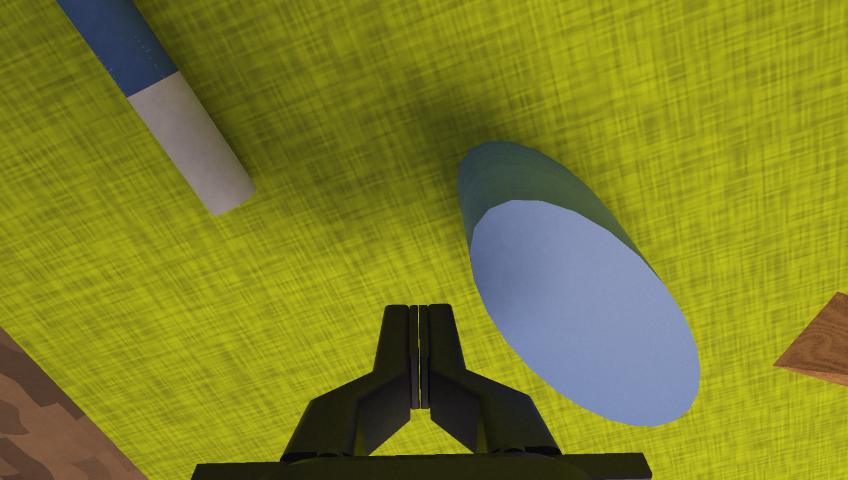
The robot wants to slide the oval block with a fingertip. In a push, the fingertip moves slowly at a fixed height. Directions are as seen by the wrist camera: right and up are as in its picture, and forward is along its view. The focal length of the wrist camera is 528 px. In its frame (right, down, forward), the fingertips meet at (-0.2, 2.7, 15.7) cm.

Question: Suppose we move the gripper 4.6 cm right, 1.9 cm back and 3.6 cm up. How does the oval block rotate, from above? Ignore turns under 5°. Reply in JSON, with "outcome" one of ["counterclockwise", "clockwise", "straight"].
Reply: {"outcome": "clockwise"}

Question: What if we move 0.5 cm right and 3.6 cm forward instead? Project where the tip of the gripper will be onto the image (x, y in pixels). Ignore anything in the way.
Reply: (433, 313)

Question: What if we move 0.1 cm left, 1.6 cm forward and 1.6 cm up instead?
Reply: (416, 273)
